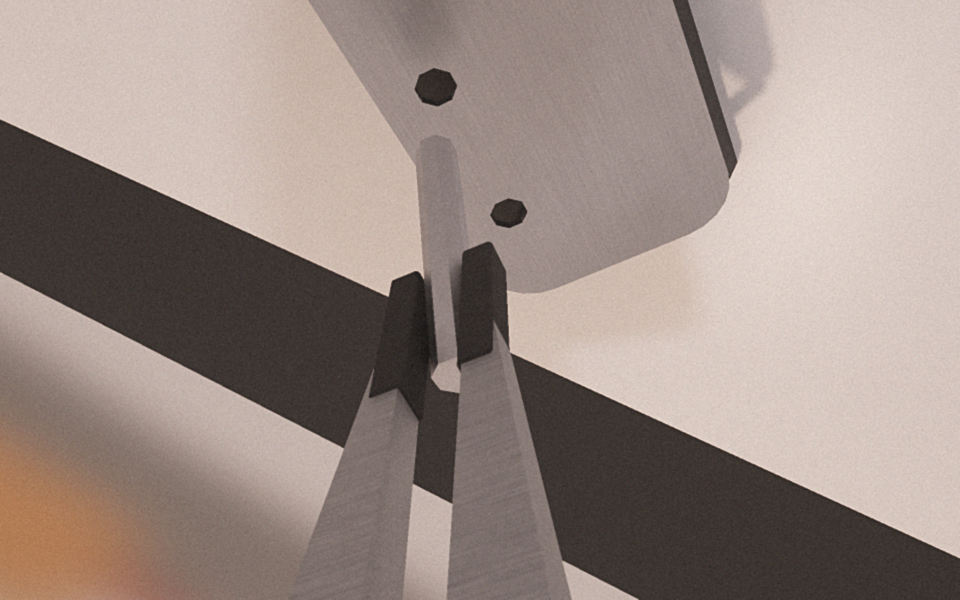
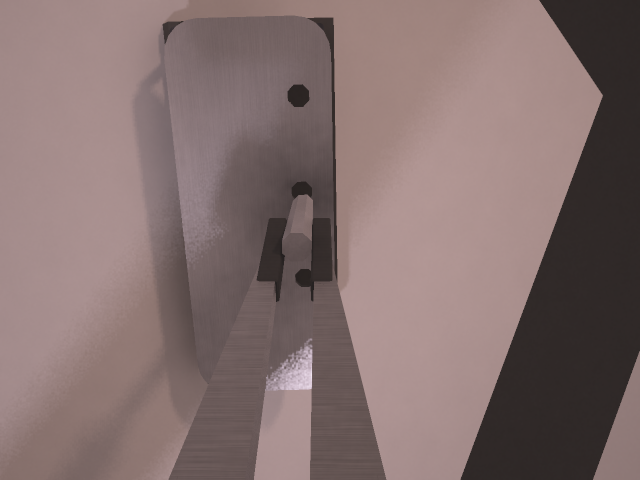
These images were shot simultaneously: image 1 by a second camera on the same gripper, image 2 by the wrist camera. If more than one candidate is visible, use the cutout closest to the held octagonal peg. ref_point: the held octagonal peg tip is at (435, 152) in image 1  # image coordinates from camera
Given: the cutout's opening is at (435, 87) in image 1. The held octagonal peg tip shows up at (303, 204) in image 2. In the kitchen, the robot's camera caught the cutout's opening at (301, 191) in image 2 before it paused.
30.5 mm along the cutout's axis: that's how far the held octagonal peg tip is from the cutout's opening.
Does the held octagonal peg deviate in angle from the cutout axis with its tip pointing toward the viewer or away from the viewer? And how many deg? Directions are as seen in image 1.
0.9° toward
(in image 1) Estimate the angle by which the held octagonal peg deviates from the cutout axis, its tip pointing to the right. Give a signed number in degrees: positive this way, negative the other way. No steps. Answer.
-0.1
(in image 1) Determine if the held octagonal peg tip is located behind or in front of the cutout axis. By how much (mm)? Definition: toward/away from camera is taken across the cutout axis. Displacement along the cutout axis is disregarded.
0.1 mm behind
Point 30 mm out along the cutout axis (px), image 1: (442, 150)
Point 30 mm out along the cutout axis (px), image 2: (299, 203)
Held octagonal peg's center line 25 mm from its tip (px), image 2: (301, 216)
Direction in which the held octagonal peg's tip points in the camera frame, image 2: [-0.01, -0.26, 0.96]
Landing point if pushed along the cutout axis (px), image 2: (305, 192)
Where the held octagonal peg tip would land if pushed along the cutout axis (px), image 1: (429, 88)
